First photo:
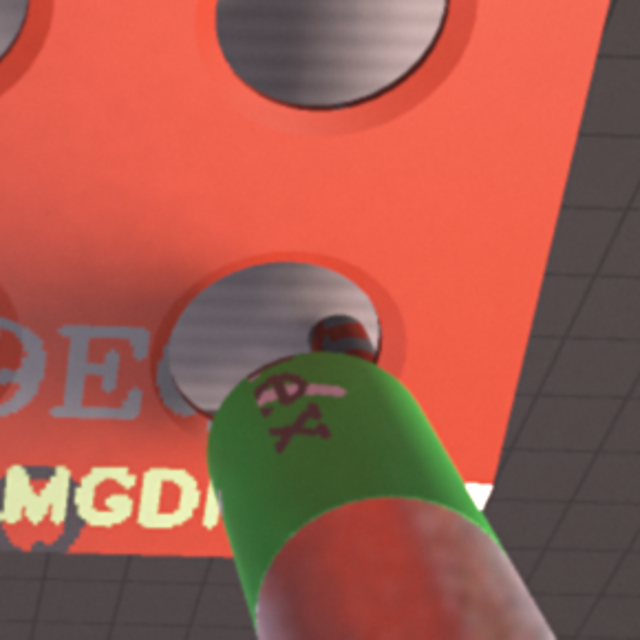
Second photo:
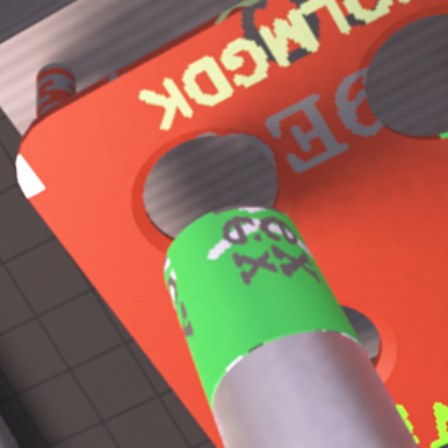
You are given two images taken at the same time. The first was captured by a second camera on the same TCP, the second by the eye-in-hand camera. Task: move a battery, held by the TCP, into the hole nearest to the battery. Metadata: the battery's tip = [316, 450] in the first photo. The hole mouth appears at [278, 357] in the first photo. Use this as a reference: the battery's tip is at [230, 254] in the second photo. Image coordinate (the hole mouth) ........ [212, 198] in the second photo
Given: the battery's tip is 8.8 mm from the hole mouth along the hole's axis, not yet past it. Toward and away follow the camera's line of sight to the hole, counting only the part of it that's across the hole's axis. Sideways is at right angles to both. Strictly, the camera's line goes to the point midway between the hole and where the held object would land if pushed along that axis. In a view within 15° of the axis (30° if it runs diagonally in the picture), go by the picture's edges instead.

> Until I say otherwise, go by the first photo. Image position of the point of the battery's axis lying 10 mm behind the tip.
[362, 555]

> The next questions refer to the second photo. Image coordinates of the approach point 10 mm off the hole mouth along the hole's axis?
[231, 261]

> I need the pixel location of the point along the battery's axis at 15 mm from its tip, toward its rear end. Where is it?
[291, 389]

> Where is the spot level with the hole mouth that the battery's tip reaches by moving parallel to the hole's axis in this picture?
[213, 199]

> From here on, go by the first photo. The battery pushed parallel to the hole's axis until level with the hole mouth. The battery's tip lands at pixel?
[278, 354]

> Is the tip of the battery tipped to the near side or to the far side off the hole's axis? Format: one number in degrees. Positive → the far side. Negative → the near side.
11.4

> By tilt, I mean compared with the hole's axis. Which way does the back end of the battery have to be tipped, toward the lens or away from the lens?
Away from the lens

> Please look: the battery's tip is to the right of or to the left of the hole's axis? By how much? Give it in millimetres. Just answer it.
right, 0.1 mm
